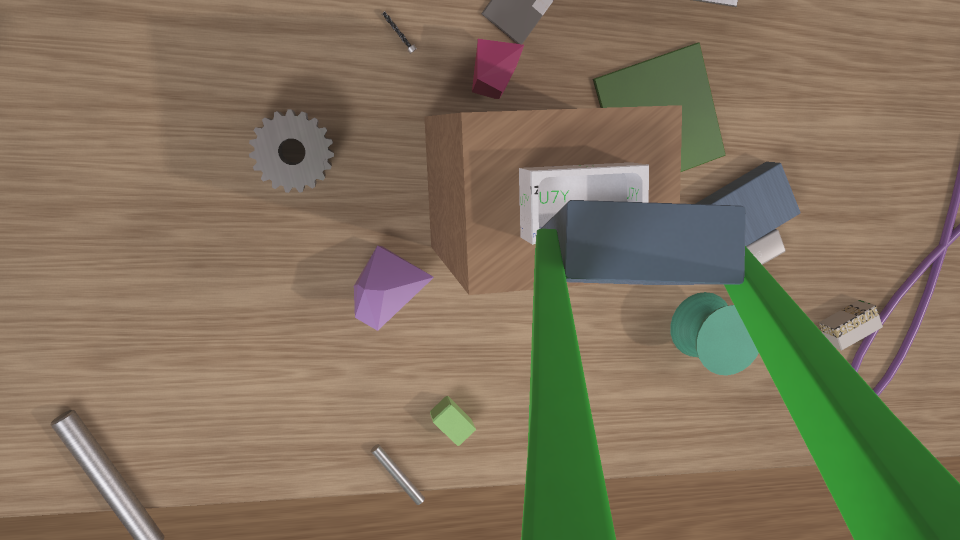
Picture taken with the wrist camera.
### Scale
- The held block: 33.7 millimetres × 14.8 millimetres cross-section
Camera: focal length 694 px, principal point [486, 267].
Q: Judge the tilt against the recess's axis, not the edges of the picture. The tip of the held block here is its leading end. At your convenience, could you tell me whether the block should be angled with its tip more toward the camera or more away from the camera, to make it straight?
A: Toward

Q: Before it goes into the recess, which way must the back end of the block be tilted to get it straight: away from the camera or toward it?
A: The back end must be tilted 15.6° away from the camera.

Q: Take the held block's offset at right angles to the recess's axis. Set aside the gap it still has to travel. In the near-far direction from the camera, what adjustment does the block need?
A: Move it farther from the camera.

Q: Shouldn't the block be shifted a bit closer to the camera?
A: No

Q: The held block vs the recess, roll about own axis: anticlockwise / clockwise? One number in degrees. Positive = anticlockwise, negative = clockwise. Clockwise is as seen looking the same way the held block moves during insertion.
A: -5.4

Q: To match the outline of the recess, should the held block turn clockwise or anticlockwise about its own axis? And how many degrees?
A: Anticlockwise, 5.4°

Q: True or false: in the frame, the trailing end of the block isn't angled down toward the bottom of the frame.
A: True

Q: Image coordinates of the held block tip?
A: [597, 256]

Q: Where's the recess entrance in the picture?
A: [591, 204]

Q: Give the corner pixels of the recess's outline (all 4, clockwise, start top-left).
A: [537, 177], [642, 172], [642, 229], [539, 236]

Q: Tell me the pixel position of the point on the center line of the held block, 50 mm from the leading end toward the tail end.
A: [636, 246]

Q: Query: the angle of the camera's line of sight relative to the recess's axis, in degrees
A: 21.5°

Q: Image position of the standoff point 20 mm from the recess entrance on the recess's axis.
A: [611, 210]

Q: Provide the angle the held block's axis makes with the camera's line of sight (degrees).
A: 9.7°

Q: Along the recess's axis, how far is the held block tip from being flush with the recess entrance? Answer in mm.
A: 59.7 mm

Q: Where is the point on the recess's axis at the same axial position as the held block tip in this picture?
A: [664, 226]

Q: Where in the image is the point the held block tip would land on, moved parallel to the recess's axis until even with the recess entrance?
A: [538, 227]

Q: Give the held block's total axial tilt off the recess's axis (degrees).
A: 17.4°
